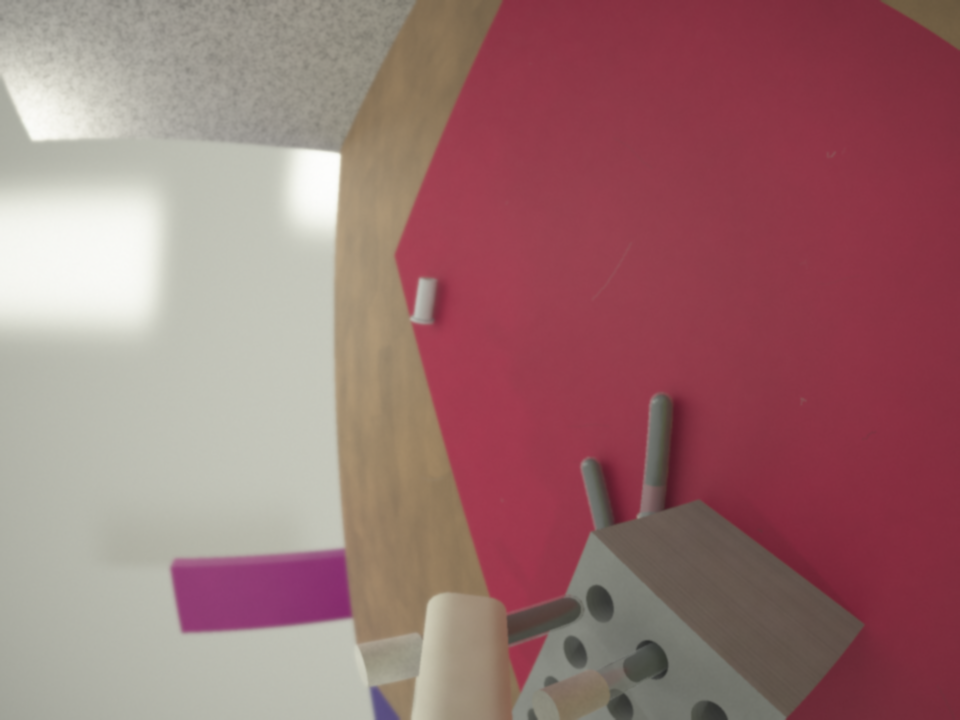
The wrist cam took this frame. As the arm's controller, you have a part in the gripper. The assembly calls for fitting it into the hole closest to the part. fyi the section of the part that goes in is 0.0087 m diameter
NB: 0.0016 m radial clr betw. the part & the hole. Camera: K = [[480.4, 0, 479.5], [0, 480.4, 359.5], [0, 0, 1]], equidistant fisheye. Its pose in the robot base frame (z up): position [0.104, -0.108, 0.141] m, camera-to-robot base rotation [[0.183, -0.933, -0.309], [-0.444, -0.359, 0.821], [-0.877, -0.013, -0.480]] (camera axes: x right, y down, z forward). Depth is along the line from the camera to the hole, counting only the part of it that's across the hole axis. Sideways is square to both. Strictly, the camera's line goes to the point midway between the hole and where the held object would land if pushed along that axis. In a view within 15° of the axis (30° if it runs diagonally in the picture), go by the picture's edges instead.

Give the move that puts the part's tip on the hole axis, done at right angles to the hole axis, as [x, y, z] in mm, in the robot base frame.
[-1.7, -0.7, 0.0]
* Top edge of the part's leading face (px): (578, 599)
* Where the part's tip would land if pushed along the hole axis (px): (599, 598)

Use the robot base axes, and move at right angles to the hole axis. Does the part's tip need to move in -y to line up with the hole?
Yes
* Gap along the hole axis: 7 mm
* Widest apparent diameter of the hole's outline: 40 px
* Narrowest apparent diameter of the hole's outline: 26 px

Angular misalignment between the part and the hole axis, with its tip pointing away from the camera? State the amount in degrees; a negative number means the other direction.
-1

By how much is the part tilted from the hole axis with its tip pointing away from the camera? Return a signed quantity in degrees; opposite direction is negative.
-1
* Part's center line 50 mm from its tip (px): (407, 656)

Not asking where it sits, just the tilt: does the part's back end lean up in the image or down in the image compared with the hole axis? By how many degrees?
Down, 1°
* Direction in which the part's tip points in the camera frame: [0.88, -0.01, 0.47]
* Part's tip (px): (580, 605)

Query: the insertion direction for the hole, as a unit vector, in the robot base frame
[0.00, 0.00, -1.00]
